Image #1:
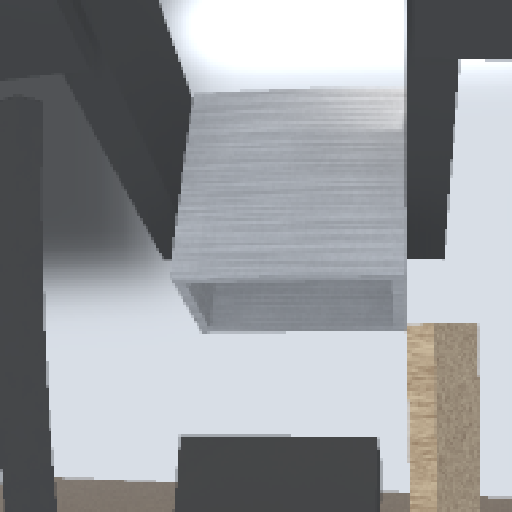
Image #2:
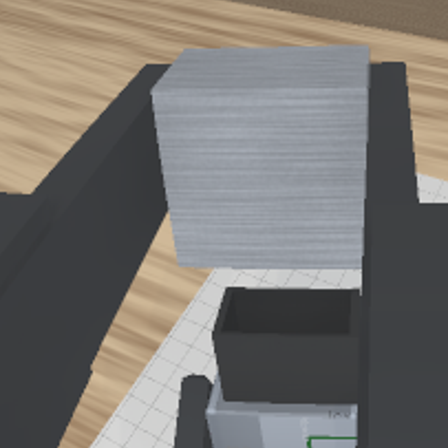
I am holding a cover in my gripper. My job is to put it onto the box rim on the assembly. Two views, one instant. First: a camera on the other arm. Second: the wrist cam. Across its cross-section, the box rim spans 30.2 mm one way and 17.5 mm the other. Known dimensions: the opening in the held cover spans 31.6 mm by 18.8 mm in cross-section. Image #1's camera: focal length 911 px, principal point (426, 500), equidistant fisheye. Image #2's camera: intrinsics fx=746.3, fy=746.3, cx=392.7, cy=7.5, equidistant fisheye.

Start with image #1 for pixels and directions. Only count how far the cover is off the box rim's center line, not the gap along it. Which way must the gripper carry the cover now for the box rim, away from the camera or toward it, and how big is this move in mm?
Away from the camera, 5.6 mm.

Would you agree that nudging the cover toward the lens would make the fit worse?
Yes

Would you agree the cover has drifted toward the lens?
Yes
